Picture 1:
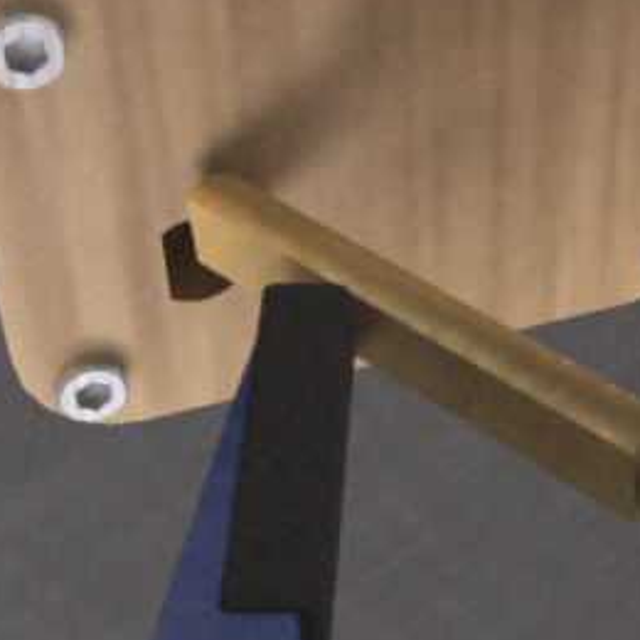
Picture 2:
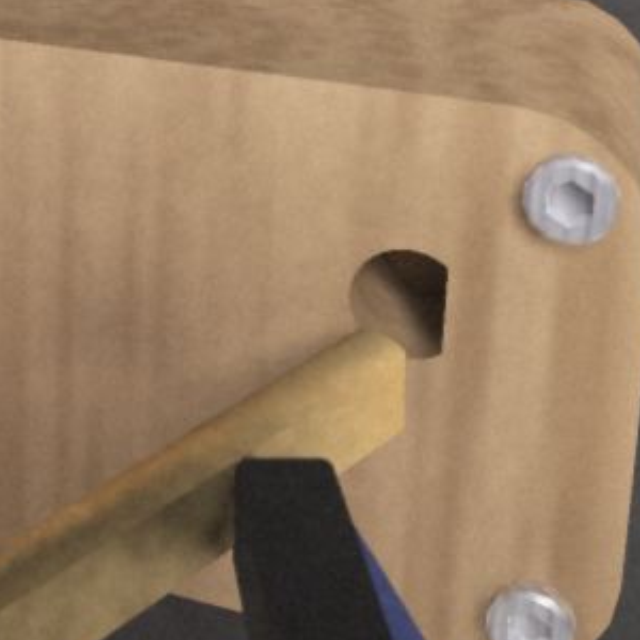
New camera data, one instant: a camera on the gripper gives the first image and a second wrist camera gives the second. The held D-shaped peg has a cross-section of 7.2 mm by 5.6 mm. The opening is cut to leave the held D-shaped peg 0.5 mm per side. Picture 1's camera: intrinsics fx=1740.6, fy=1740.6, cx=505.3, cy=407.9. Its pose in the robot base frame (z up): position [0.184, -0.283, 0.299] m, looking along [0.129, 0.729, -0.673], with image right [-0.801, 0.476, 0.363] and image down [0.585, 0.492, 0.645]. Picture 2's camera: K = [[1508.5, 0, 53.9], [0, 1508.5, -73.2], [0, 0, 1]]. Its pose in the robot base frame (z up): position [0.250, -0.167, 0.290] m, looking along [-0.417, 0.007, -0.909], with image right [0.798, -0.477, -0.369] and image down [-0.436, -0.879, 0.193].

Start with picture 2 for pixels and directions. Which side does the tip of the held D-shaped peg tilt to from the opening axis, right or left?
right

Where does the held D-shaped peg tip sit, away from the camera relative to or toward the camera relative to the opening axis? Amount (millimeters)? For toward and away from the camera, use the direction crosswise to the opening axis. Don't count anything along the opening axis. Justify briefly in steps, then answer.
Picture 2: tip at (379, 379), opening at (407, 304)
Picture 1: tip at (213, 217), opening at (197, 260)
Let g be the gap along the axis, d the offset away from picture 2's camera, and s the offset to the right in picture 2
s ≈ 0.0 mm
In picture 2 it looks 5.5 mm out along the axis: 0.44 g + 0.9 d = 5.5
In picture 1 it looks -2.6 mm out along the axis: 0.63 g - 0.7 d - 0.34 s = -2.6
Solving: g = 1.7 mm, d = 5.3 mm
Final answer: 5.3 mm away

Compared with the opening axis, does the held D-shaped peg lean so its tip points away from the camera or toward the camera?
toward
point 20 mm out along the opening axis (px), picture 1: (266, 427)
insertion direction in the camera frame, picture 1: [-0.36, -0.64, 0.67]
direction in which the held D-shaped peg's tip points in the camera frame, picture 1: [-0.73, -0.43, 0.53]
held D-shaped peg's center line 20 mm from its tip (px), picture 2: (181, 508)
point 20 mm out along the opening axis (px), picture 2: (353, 452)
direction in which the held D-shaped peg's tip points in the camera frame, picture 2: [0.74, -0.19, 0.65]
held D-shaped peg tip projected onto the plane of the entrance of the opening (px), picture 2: (383, 368)
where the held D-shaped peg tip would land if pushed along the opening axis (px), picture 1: (207, 204)
